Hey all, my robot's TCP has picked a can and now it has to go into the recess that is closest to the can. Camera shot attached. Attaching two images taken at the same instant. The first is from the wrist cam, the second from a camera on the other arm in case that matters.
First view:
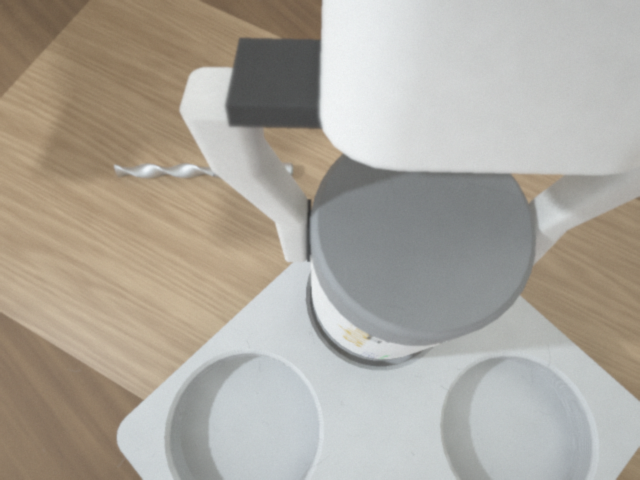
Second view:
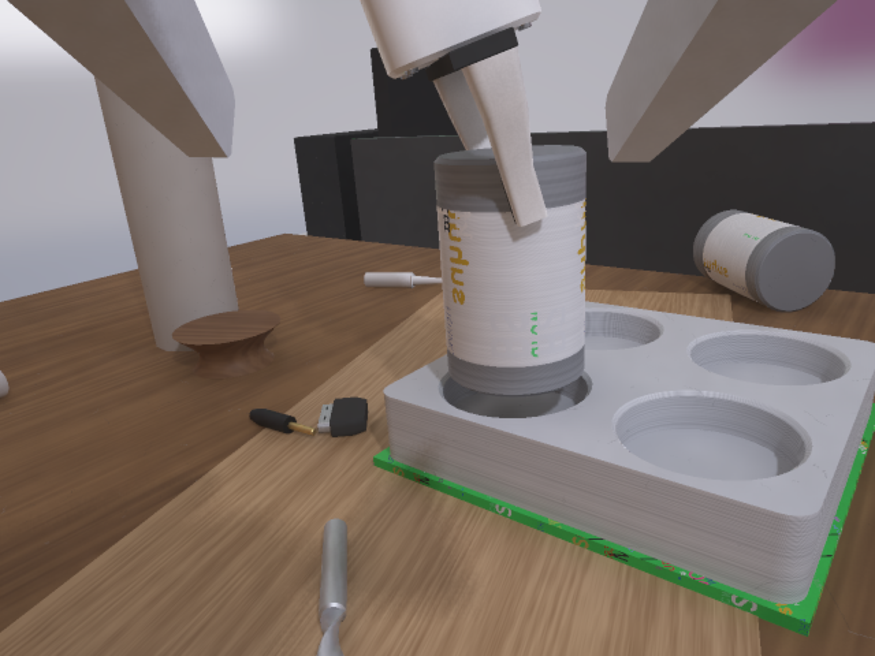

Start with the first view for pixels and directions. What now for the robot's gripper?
It's lined up and straight, so guide it straight in.

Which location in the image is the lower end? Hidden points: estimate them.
[376, 293]

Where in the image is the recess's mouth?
[377, 295]

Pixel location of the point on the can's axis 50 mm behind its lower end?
[395, 266]

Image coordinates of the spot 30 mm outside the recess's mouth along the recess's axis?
[387, 281]

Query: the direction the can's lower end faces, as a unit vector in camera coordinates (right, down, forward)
[-0.01, 0.31, 0.95]

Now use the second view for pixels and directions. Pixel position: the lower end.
[515, 369]

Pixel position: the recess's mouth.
[514, 382]

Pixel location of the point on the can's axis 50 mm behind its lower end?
[512, 262]

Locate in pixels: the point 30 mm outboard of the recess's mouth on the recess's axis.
[512, 321]

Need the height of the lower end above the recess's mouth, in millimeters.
7.0 mm

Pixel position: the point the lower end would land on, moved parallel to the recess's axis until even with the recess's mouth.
[516, 383]

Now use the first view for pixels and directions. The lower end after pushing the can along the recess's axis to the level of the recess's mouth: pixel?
[375, 296]

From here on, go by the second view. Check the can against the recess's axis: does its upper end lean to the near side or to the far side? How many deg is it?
0 deg

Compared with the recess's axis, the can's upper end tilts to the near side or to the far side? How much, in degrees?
0 deg
